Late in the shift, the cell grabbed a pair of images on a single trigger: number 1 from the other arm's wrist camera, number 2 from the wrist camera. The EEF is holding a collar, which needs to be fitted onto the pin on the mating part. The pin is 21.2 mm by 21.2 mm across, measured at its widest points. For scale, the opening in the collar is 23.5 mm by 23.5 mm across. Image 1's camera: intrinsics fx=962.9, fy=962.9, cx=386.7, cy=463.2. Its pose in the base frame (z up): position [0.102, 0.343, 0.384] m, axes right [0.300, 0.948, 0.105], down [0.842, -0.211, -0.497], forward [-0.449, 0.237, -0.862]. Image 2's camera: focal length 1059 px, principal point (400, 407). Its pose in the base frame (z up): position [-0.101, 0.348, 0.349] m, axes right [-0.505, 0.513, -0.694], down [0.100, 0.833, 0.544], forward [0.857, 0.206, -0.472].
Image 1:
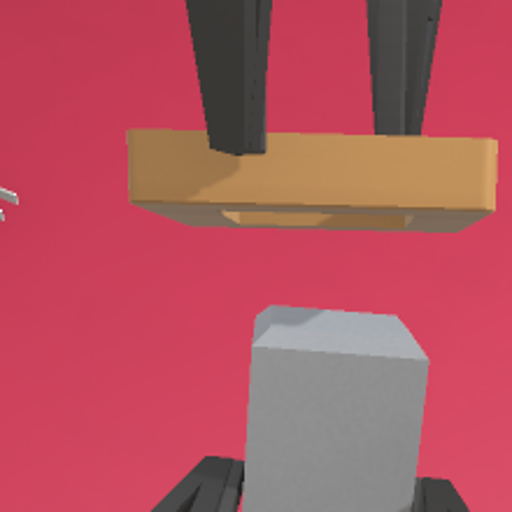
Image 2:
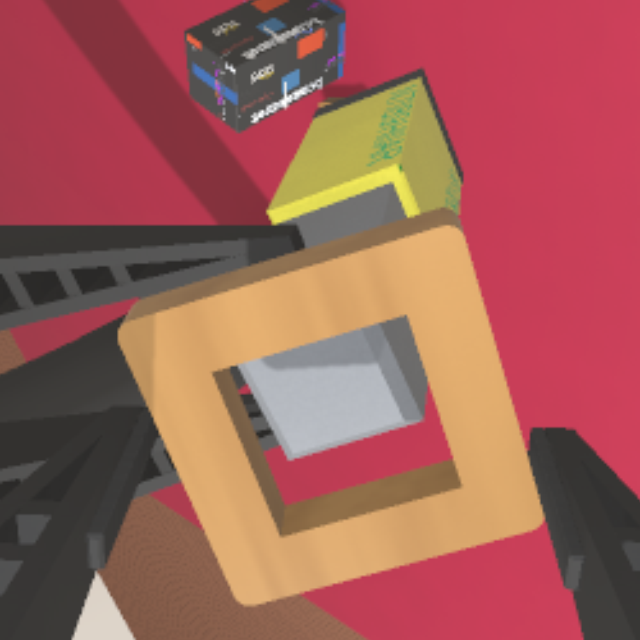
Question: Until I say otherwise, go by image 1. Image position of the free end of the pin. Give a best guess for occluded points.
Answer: (337, 321)
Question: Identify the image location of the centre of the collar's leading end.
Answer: (319, 220)
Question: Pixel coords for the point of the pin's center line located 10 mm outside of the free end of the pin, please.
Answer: (344, 242)
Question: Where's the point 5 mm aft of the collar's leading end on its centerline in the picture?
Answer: (319, 180)
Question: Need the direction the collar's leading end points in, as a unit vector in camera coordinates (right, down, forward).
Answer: [-0.02, 0.98, 0.18]
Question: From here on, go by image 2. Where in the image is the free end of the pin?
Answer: (323, 388)
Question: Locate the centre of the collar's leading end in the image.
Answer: (342, 403)
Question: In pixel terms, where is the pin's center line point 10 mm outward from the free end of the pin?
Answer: (312, 427)
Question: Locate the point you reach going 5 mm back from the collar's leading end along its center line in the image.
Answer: (341, 421)
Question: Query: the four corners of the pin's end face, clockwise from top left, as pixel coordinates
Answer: (239, 354), (355, 316), (404, 420), (293, 453)
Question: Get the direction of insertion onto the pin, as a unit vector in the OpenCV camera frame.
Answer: [0.08, -0.53, 0.85]
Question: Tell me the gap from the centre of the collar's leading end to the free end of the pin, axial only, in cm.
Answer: 1.2 cm
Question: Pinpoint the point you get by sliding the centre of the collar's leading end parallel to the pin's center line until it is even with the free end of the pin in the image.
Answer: (353, 357)
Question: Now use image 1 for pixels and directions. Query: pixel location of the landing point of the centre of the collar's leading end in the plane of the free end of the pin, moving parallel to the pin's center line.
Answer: (312, 311)
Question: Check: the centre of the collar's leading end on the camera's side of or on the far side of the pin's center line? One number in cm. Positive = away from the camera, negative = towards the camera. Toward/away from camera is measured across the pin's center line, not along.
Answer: 0.6
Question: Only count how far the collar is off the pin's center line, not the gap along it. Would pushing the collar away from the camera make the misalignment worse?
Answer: Yes
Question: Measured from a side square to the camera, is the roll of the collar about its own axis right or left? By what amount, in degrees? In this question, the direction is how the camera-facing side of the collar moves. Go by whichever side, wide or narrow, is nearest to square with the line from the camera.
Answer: Left, 2°
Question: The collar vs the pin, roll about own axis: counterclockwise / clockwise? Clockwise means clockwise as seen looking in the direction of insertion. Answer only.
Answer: Clockwise
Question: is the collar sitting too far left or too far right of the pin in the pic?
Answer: too far left
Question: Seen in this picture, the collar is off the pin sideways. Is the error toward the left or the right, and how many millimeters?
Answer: Toward the left, 3 mm
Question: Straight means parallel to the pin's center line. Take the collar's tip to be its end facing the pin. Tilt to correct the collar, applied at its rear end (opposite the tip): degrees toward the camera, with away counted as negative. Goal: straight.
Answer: 8°
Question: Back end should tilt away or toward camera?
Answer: toward
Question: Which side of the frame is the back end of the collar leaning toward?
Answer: Left
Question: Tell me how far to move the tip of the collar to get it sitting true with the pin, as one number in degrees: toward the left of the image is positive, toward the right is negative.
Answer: 4°
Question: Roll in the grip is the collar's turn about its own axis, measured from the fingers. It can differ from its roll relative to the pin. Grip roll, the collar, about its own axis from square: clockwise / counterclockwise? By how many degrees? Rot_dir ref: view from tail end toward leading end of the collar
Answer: Counterclockwise, 21°
